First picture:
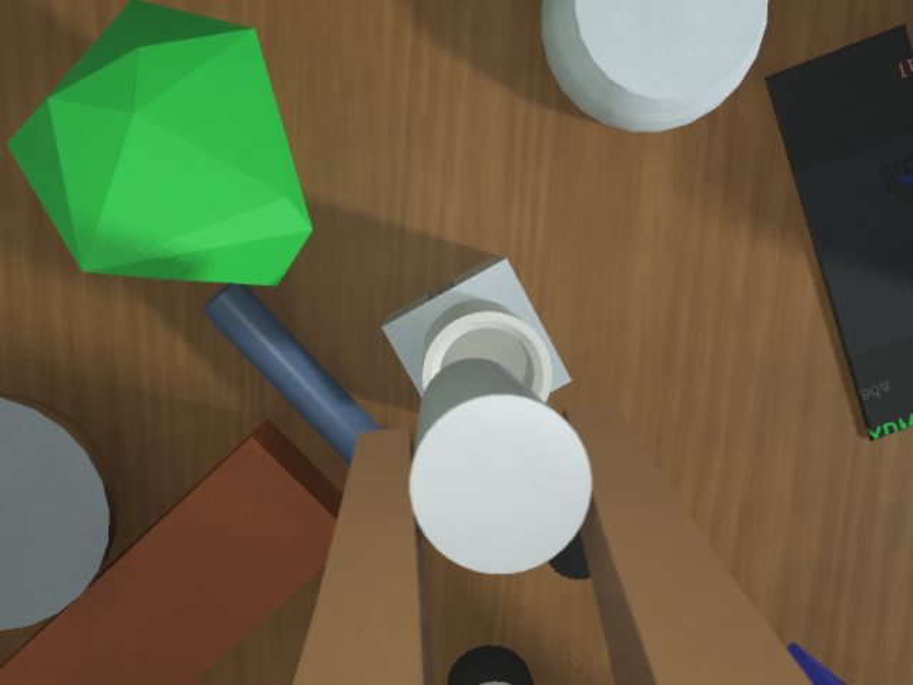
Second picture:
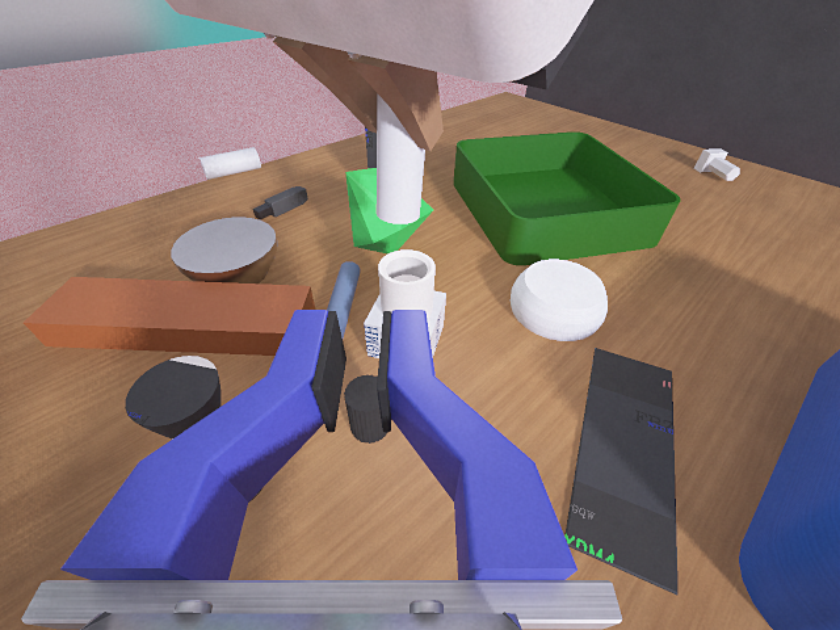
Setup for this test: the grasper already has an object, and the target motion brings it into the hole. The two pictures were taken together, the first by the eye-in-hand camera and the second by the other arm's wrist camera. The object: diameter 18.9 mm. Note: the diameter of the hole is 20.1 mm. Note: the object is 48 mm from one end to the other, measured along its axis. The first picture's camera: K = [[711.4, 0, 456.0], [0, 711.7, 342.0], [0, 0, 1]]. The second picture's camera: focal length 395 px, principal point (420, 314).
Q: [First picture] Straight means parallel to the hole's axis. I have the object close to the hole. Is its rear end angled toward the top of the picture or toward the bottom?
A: Top

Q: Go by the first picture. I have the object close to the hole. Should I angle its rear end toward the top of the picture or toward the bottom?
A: Bottom

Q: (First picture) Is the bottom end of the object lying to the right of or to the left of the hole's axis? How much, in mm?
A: 4.5 mm left

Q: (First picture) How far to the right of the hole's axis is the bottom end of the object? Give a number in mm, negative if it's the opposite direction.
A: -4.5

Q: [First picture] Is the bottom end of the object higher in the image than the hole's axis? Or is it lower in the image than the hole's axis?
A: Lower

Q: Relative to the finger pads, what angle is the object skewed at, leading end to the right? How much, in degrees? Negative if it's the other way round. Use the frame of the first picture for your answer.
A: 0.3
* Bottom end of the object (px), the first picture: (474, 412)
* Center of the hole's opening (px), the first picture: (487, 376)
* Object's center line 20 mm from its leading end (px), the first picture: (482, 434)
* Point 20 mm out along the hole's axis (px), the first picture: (497, 398)
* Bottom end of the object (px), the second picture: (398, 213)
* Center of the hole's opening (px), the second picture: (406, 266)
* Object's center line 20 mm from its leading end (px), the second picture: (400, 167)
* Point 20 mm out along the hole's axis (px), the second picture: (406, 230)
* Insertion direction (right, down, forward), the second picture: [-0.02, 0.72, 0.70]
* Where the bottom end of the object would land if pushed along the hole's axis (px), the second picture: (398, 263)
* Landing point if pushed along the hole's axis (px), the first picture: (465, 381)

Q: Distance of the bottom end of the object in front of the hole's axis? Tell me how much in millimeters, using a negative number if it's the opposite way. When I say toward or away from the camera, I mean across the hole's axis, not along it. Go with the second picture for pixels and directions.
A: -2.7

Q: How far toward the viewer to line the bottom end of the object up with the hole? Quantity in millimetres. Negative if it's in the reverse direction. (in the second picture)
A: 2.7
